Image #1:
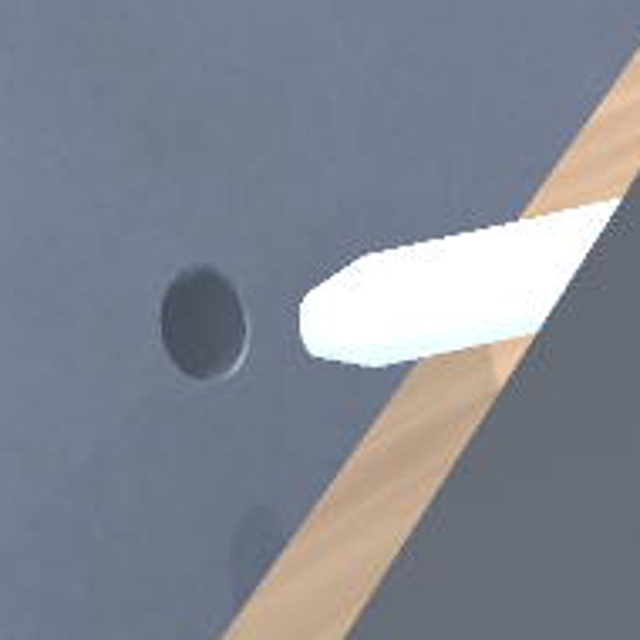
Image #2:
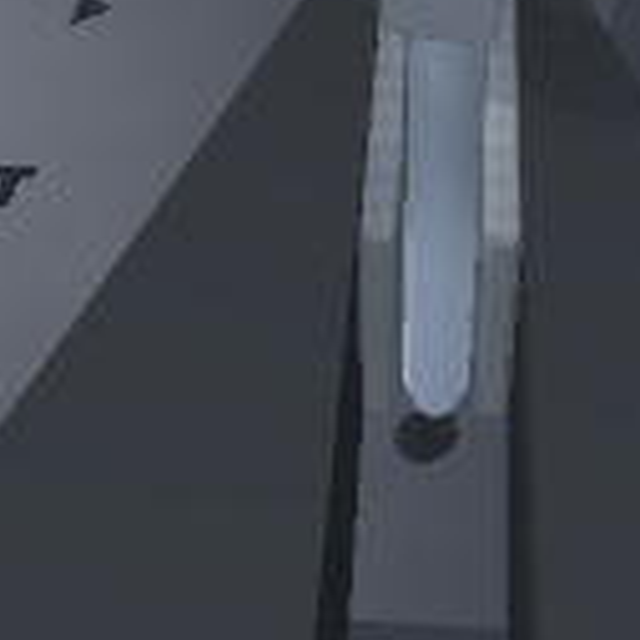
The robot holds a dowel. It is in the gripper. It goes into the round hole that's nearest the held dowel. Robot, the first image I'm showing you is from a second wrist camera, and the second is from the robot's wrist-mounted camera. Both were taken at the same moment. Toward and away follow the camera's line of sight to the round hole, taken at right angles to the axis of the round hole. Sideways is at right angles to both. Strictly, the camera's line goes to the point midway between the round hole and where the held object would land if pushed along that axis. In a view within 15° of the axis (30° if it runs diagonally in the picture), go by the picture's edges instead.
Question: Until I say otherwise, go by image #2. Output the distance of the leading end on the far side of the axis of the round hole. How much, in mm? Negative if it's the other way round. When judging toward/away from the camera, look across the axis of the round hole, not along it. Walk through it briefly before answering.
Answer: Image #2: leading end at (435, 401), round hole at (426, 434)
Image #1: leading end at (314, 323), round hole at (206, 322)
Let g be the gap along the axis, d the offset away from image #2's camera, and s the offset to the right in image #2
s ≈ 2.3 mm
In image #2 it looks 2.1 mm out along the axis: 0.55 g + 0.83 d - 0.01 s = 2.1
In image #1 it looks 2.3 mm across the axis (down is positive): -0.86 d + 0.52 s = 2.3
Solving: g = 5.8 mm, d = -1.3 mm
=> -1.3
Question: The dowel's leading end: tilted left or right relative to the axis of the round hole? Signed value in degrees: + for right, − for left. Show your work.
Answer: Leading end at (435, 401)
30 mm back along its center line: (443, 157)
If it were straight, that would be at (317, 208)
The difference has a component of 134.6 px right
At about 13.31 px/mm, that's 134.6 / 13.31 = 10.1 mm
Its tail end leans asin(10.1 / 30) = 20° that way, so its leading end points left
=> -20
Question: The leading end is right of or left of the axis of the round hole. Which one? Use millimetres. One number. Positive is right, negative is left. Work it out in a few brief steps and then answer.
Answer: Leading end at (435, 401), round hole at (426, 434)
Gap along the axis ≈ 5.9 mm
Pushed straight in, it lands at (454, 431)
Its miss has a component of 25.0 px right
Scale that way ≈ 11.05 px/mm
Offset = 25.0 / 11.05 = 2.3 mm
=> 2.3
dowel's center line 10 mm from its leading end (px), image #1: (490, 284)
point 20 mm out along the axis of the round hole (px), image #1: (483, 198)
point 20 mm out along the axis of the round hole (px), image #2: (353, 322)
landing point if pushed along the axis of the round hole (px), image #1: (236, 357)
